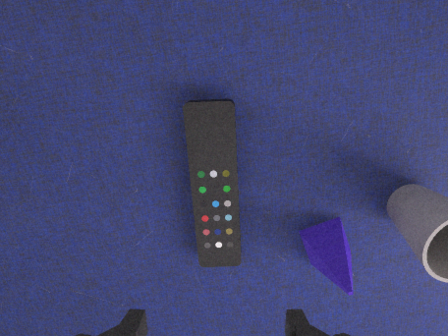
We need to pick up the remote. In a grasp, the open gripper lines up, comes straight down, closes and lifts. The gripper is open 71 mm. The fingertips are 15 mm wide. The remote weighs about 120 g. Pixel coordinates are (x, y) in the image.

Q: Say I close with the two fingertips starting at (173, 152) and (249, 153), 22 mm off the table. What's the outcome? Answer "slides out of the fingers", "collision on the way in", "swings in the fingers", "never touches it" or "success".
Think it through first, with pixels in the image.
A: Way in: clear.
Between the pads: nothing. They close 3 mm short of it.
Answer: never touches it
